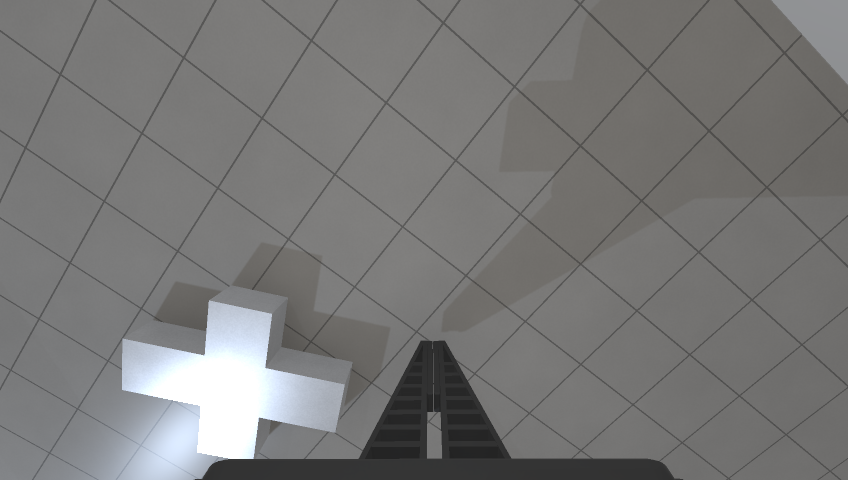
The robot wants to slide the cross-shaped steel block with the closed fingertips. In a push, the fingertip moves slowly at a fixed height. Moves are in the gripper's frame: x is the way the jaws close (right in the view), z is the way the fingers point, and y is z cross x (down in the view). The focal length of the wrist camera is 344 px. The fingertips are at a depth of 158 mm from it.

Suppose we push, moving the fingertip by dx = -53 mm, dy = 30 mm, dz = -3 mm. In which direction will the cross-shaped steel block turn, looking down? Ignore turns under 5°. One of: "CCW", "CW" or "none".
CW

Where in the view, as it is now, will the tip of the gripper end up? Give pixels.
(324, 406)

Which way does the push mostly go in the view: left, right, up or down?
left

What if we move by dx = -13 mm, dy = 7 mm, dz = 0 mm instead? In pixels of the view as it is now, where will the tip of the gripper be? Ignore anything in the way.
(404, 362)
